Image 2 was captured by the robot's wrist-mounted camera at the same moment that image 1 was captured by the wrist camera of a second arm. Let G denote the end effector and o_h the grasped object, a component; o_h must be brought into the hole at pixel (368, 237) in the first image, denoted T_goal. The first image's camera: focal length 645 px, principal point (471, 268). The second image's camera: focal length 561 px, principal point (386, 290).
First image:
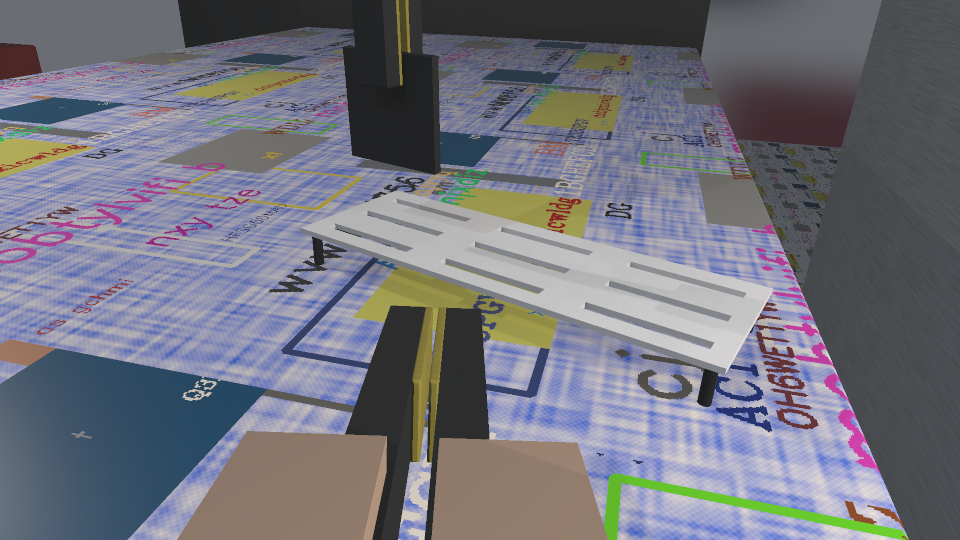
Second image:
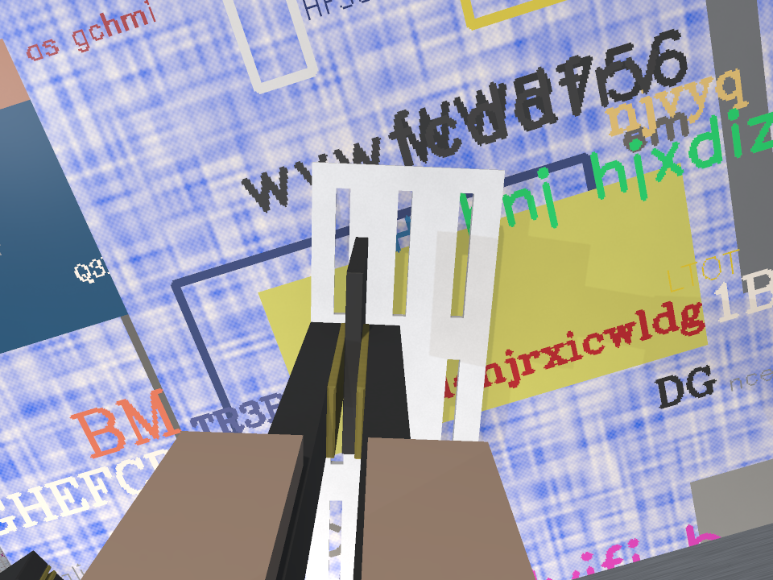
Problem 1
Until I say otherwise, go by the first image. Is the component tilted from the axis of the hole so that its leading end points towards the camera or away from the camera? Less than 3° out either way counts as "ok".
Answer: ok
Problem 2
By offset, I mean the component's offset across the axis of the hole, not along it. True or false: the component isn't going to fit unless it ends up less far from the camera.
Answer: False
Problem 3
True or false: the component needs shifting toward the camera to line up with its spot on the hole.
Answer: False
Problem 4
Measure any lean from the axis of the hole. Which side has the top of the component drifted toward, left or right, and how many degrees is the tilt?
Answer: Left, 1.6°
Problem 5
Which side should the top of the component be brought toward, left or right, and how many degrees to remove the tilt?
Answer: Right, 1.6°
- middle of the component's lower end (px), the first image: (394, 163)
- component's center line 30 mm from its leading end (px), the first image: (391, 97)
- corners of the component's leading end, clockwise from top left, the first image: (352, 155), (358, 153), (440, 172), (435, 174)
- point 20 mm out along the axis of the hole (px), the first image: (367, 197)
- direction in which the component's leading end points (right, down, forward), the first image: [0.00, 0.89, 0.46]
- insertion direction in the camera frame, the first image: [-0.02, 0.90, 0.43]
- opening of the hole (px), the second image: (341, 253)
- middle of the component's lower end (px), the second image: (359, 309)
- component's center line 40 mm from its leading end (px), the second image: (354, 353)
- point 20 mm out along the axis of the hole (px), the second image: (340, 264)
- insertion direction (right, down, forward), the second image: [-0.05, -0.27, 0.96]
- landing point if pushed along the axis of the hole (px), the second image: (359, 281)
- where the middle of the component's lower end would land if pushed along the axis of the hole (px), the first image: (396, 237)
